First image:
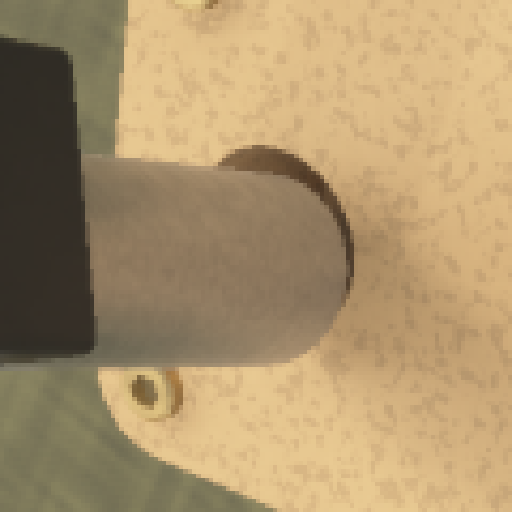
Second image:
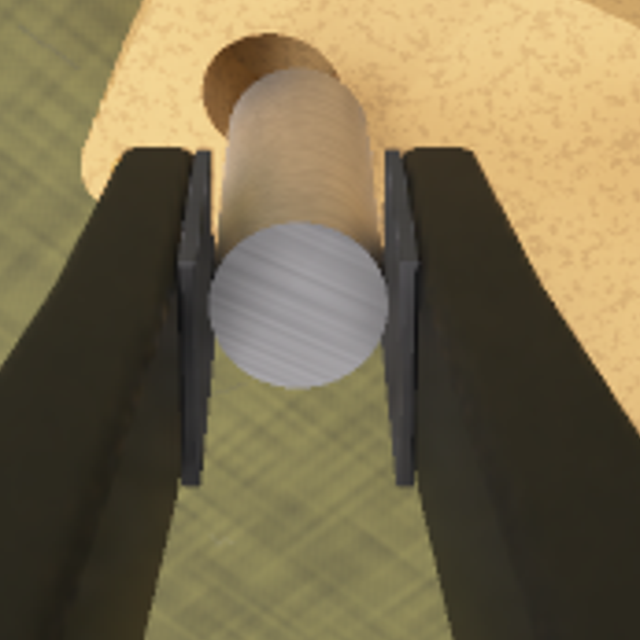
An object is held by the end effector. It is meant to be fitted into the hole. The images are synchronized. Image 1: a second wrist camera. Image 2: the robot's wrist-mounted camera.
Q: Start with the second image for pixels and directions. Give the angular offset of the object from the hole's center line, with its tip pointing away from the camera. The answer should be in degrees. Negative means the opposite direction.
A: 15
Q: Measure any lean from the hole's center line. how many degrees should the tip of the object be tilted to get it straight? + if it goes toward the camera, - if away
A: +15°
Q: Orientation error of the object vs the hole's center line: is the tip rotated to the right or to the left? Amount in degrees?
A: left, 3°
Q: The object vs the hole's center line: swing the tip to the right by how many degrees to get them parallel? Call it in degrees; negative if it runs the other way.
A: 3
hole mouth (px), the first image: (273, 241)
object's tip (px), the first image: (263, 270)
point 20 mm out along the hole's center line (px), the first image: (56, 312)
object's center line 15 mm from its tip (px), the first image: (109, 262)
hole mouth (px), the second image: (272, 96)
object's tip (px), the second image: (298, 135)
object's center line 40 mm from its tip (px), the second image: (298, 297)
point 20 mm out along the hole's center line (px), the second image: (244, 214)
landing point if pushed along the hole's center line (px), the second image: (304, 108)
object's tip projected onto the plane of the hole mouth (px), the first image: (311, 253)
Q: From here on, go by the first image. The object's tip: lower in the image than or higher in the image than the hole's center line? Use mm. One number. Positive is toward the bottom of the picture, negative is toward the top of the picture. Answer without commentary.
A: 1.6
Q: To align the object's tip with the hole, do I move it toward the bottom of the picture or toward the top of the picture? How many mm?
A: up, 1.6 mm
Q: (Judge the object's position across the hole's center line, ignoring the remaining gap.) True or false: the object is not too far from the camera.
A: True
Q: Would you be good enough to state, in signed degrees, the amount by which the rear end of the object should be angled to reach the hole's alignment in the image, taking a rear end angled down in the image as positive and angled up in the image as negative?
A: +13°
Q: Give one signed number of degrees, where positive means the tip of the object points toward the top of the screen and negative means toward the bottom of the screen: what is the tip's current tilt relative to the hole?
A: -13
